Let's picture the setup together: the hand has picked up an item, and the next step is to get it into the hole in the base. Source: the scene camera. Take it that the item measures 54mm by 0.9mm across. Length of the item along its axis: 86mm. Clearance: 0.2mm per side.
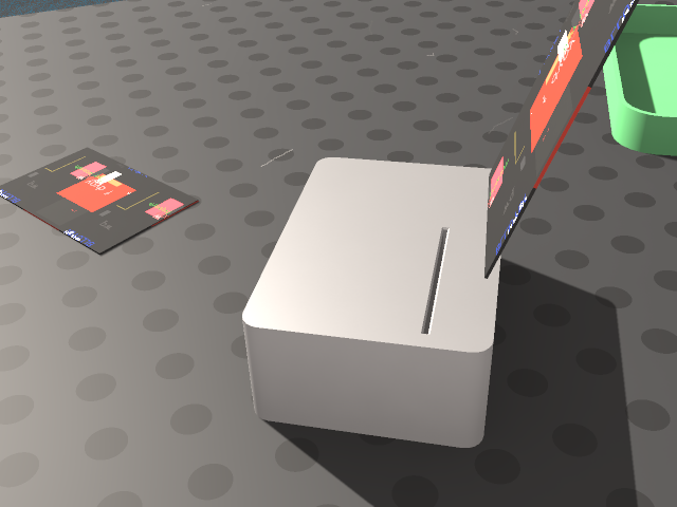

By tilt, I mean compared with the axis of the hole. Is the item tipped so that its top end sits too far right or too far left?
right
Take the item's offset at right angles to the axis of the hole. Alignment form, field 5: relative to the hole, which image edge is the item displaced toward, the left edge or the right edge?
Right edge
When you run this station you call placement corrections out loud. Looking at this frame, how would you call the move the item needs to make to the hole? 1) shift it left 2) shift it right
1
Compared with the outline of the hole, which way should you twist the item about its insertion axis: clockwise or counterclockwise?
Twist it clockwise.
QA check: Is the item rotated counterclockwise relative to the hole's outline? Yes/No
Yes
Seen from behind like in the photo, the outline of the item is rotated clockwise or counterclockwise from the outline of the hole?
counterclockwise
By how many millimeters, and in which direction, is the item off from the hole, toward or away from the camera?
1.9 mm toward the camera
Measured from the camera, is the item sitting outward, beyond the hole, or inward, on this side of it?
Inward
